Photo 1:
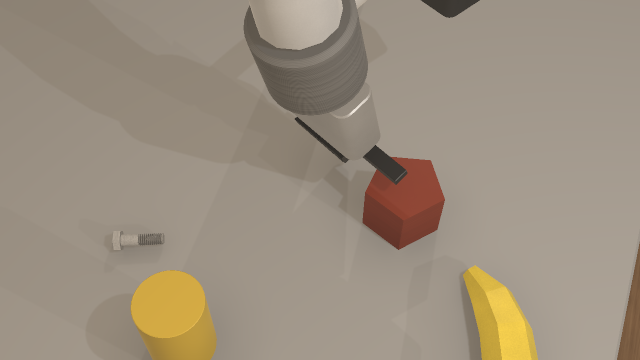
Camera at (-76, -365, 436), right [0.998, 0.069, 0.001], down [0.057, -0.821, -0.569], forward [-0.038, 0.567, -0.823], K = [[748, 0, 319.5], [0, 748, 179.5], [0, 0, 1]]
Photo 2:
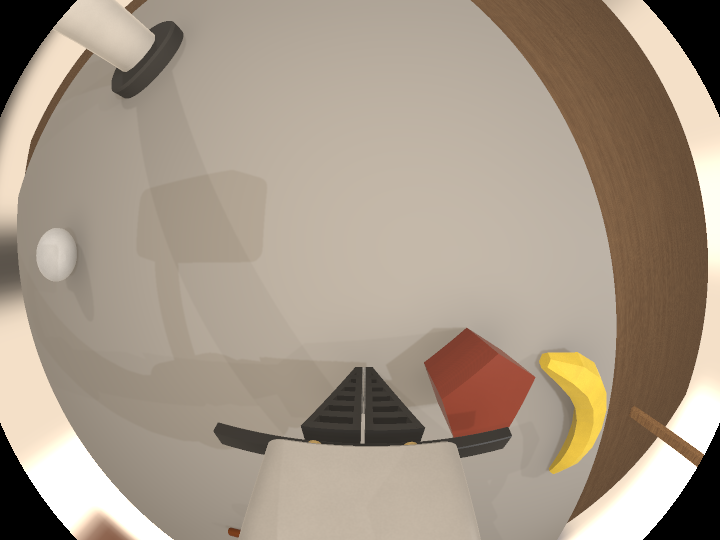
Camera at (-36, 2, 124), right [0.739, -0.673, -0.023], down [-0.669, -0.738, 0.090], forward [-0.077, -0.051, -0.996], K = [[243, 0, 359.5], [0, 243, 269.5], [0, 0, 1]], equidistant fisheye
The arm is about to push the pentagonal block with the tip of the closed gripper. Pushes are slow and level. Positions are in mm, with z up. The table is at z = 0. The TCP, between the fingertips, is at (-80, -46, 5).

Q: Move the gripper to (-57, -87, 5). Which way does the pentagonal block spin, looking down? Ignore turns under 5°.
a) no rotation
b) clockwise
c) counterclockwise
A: c
